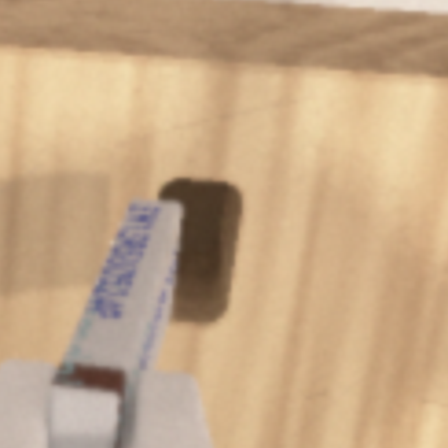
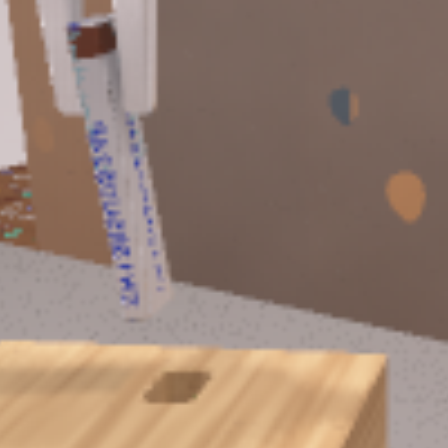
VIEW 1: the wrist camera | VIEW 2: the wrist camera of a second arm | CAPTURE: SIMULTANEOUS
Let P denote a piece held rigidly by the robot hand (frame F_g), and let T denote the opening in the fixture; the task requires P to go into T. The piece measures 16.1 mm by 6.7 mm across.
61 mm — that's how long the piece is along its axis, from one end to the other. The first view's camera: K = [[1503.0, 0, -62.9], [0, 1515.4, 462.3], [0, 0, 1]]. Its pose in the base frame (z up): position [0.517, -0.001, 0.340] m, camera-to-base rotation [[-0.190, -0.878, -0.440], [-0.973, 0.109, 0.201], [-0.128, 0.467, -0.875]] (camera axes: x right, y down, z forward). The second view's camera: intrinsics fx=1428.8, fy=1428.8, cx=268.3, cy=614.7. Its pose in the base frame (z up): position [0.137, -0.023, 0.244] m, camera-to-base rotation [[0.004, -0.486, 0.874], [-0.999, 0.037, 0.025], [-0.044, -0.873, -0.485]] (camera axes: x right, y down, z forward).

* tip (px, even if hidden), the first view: x=150, y=258
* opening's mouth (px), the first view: x=193, y=253
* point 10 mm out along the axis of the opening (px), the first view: x=195, y=279
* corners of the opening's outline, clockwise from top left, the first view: x=159, y=177, x=246, y=184, x=225, y=327, x=143, y=319
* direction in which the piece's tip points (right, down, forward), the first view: [0.24, -0.45, 0.86]
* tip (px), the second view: x=150, y=309
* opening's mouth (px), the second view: x=177, y=385
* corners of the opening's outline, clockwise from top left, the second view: x=165, y=368, x=215, y=370, x=189, y=403, x=137, y=400
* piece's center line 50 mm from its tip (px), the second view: x=103, y=73
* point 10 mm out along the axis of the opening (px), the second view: x=173, y=341
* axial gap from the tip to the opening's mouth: 16 mm
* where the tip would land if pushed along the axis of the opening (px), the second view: x=155, y=376
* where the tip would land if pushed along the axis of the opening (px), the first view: x=151, y=219
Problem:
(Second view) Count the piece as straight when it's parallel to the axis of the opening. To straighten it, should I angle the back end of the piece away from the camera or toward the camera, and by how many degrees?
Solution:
Toward the camera, 2.3 degrees
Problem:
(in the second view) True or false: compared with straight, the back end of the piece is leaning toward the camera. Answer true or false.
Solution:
false
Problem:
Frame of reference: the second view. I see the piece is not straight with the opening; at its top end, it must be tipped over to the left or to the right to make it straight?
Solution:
It must be tipped to the right.
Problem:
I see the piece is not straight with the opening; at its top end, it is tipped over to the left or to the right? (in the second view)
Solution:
It is tipped to the left.
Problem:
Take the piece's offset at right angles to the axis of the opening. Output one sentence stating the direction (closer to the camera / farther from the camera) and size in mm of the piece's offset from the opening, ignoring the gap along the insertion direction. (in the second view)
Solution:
The piece is 6 mm farther from the camera.
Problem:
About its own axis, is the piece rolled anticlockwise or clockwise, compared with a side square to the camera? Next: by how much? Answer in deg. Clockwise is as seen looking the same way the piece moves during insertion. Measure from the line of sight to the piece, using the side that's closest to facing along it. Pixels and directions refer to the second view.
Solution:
Unclear from this view: somewhere between 35.0 degrees clockwise and 6.0 degrees clockwise. A closer look or another angle would help.
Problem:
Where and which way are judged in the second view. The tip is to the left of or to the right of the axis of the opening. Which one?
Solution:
left
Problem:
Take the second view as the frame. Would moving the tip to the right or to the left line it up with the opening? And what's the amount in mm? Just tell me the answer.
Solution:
right, 5 mm
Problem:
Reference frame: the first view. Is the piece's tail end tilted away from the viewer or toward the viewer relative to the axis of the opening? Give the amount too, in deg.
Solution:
toward, 1.1 degrees
